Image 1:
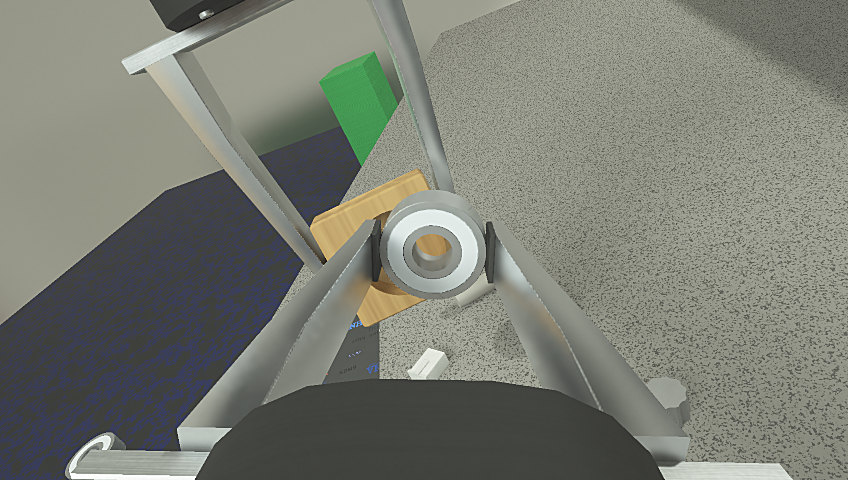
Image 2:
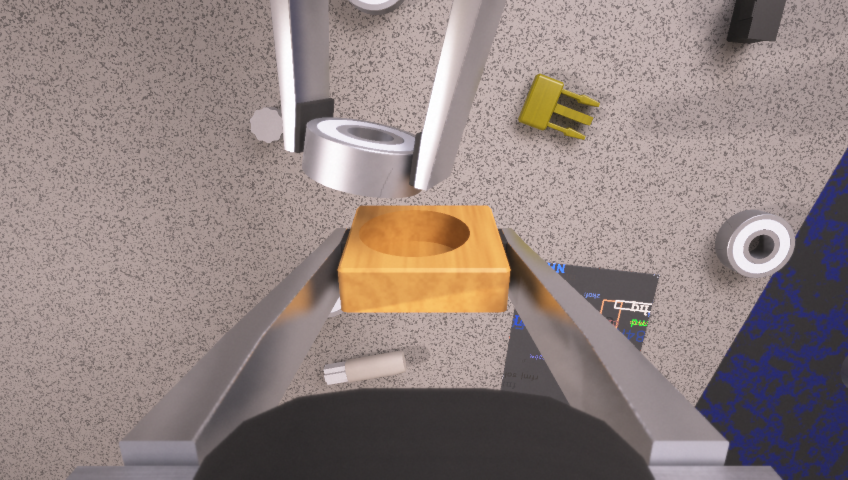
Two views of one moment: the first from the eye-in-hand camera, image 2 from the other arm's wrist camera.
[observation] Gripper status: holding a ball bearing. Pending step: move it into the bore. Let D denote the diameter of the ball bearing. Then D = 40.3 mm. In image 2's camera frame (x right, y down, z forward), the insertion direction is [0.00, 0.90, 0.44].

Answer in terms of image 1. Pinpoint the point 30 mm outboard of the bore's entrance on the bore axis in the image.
(405, 276)

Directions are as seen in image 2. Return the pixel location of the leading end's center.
(363, 175)

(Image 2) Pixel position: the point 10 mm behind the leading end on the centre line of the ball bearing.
(368, 146)

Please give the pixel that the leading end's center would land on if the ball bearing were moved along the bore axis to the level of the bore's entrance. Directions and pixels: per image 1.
(428, 223)

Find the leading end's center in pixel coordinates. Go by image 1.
(434, 238)

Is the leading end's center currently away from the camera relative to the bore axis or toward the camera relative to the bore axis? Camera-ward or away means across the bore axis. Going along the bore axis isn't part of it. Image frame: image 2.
Toward

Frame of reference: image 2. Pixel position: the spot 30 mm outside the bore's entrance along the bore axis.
(413, 151)

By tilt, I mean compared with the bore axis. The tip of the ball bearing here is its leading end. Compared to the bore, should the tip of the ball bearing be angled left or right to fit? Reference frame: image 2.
Right.

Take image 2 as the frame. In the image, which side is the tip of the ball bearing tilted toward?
Left

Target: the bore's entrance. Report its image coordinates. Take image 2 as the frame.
(414, 231)

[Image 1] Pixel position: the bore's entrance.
(401, 253)

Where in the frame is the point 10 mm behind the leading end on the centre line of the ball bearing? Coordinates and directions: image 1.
(433, 248)

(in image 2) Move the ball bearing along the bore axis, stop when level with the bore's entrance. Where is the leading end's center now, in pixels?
(367, 239)

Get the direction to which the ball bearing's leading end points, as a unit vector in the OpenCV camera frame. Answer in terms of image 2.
[-0.21, 0.90, 0.39]

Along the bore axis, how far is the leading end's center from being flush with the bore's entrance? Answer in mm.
23.9 mm

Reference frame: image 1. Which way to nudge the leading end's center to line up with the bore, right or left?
Left

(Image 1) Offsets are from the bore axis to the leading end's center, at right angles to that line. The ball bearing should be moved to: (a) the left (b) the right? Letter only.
a
